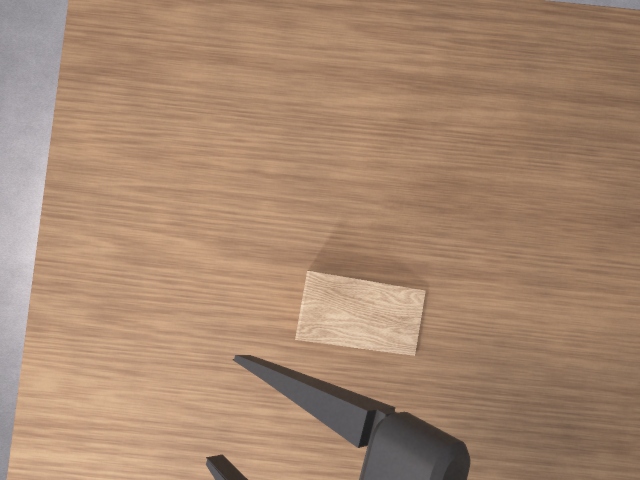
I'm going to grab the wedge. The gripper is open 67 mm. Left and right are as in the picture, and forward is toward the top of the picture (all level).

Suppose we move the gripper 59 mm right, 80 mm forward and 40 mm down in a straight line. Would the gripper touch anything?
No.
